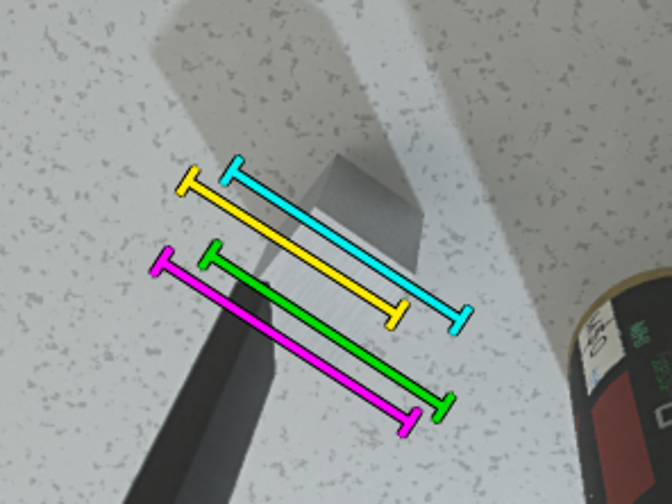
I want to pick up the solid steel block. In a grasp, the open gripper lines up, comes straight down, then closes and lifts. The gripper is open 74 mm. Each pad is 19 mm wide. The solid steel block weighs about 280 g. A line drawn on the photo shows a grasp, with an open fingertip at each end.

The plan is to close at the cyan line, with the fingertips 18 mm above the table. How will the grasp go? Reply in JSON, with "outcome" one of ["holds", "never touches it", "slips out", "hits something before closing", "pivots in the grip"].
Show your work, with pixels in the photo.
Open fingertips: [231, 170] and [460, 320]
Way in: clear.
The fingers overlap it by 15 mm from their tips.
Width at the pads: 30 mm
Once gripped, the pads press on it head-on.
Weight: about 280 g
Center of mass: [335, 258], 6 mm horizontally from the middle of where it's gripped
The pads can hold that.
Answer: {"outcome": "holds"}
